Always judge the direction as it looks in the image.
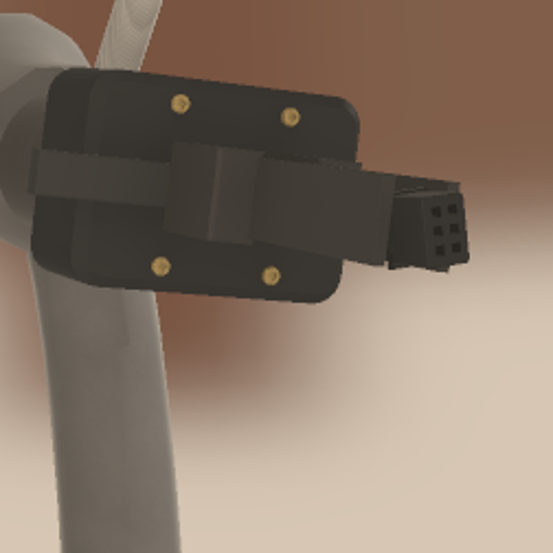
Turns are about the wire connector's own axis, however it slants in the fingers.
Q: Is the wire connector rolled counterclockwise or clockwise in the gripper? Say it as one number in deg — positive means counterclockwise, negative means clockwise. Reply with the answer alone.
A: +12
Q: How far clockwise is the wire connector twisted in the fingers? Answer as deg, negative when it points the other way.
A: -12
